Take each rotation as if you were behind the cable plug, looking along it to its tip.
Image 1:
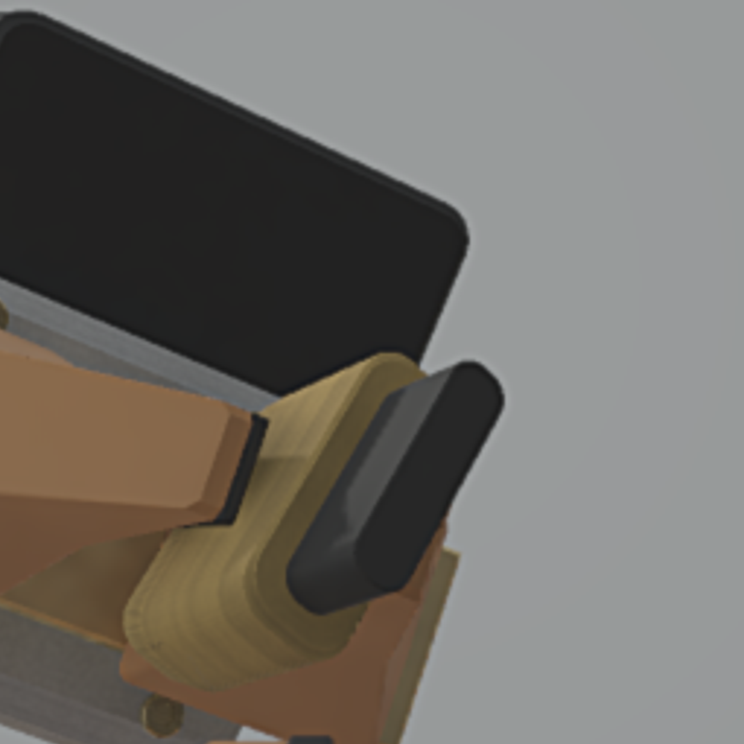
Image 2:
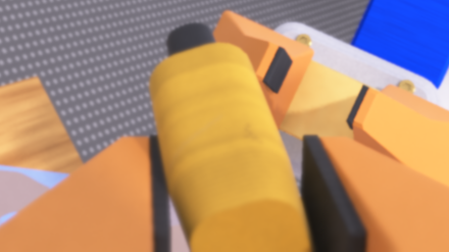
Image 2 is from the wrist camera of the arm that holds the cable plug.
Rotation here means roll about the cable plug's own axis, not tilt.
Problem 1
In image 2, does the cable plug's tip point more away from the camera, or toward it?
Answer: away

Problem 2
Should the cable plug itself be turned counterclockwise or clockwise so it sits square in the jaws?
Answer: clockwise
